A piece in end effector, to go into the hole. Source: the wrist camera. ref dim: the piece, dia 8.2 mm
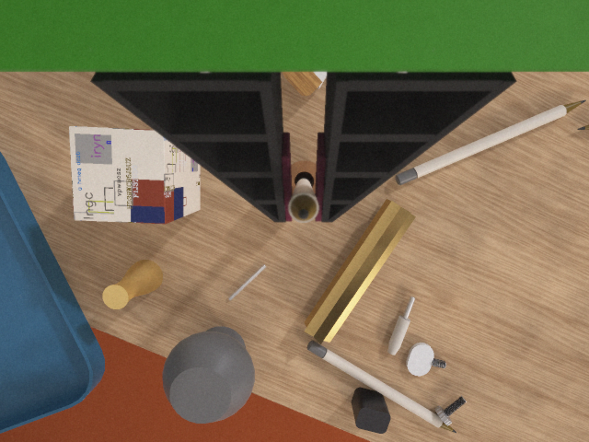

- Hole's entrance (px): [304, 181]
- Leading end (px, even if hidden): [303, 184]
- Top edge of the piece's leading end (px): [303, 179]
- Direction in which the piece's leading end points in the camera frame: [0.00, -0.15, 0.99]
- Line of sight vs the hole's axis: 2°
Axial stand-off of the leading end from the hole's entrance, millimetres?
Hard to tell from nearly end-on: about 0 to 6 mm. A look from the side would help.
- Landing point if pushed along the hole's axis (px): [303, 184]
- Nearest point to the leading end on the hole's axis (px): [304, 181]
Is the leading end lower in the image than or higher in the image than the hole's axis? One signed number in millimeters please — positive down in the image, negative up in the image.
1.8
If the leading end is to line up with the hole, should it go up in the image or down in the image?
Up
